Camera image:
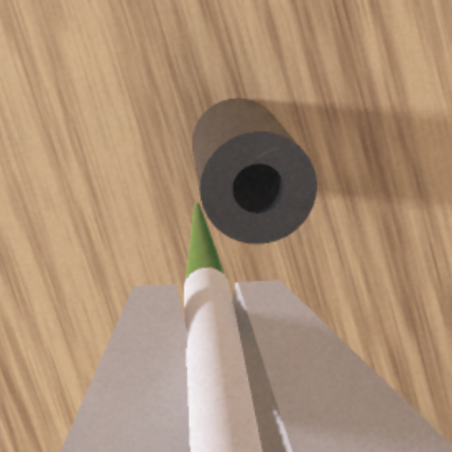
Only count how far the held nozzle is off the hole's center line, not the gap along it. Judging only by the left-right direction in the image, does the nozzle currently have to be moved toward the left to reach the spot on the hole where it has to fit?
No

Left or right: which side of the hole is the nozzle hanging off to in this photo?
left

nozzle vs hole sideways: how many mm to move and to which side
11.8 mm, right

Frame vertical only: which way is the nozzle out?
Toward the bottom

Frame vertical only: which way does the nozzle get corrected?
Toward the top
